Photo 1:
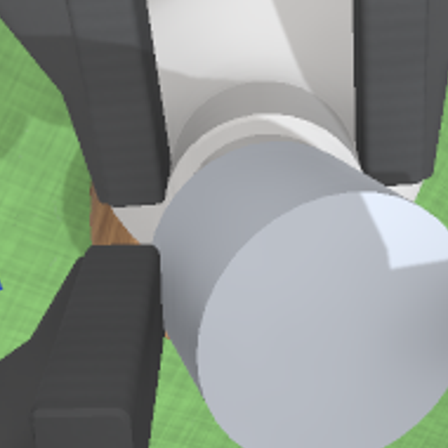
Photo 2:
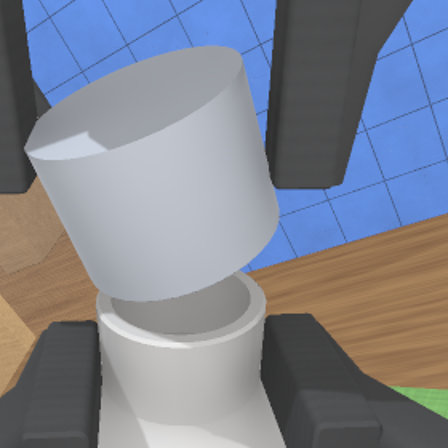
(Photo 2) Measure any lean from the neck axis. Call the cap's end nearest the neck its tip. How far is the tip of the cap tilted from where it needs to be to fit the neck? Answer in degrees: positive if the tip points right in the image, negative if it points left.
+18°
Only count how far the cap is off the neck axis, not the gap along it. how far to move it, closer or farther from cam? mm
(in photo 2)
closer, 3 mm
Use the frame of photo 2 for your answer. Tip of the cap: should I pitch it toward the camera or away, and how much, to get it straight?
Toward, 6°
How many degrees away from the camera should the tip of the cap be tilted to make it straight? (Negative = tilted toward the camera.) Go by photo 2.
-6°
